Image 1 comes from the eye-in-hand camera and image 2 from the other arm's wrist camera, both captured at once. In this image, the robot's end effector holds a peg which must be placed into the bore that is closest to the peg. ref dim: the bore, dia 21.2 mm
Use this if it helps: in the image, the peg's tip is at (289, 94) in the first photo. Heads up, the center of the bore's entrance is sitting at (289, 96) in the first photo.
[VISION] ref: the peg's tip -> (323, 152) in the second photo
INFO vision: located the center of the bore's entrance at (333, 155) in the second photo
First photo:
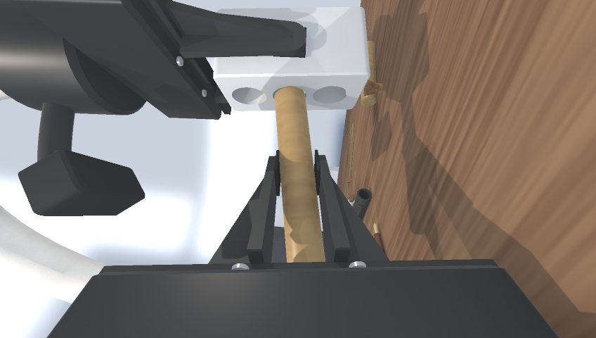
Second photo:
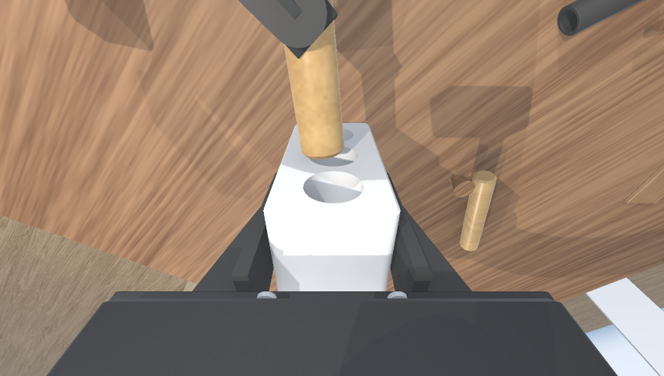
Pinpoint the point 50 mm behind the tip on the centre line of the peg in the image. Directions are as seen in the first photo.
(297, 173)

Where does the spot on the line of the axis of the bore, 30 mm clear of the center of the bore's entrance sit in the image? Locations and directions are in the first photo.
(290, 142)

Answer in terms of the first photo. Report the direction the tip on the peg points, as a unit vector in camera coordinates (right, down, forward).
[-0.10, -0.95, 0.29]

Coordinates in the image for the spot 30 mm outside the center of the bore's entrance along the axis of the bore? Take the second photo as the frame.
(333, 81)

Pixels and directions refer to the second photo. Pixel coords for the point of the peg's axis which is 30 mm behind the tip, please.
(314, 77)

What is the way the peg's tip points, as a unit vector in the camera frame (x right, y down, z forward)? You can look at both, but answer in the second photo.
[0.10, 0.88, 0.46]

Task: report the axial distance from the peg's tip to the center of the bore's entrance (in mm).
1.1 mm

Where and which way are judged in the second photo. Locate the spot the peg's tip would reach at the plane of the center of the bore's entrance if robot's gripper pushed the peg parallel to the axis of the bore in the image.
(323, 155)

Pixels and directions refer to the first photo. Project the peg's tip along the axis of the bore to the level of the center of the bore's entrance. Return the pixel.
(289, 92)

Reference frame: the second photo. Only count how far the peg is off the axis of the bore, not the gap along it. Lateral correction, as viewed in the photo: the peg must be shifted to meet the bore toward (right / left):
Right

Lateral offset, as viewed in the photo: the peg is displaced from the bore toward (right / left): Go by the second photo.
Left

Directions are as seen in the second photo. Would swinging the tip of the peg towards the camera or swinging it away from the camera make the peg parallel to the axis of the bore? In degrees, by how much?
away, 4.6°

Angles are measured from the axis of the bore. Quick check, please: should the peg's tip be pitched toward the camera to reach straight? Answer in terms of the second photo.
No

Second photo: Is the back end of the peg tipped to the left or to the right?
left

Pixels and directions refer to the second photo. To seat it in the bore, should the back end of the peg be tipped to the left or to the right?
right

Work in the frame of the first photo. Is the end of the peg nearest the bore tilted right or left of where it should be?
left
